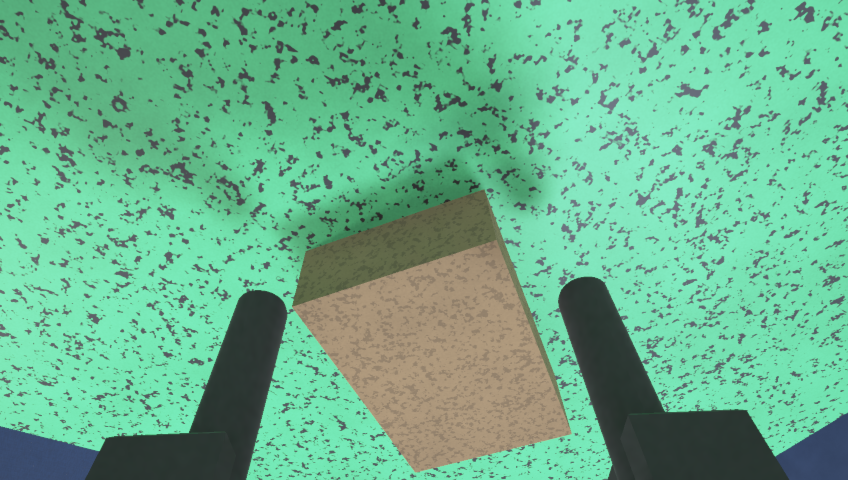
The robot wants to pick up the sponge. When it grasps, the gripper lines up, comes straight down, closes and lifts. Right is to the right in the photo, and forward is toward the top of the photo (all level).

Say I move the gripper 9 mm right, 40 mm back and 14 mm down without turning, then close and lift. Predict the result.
It's held firmly, and lifts cleanly.
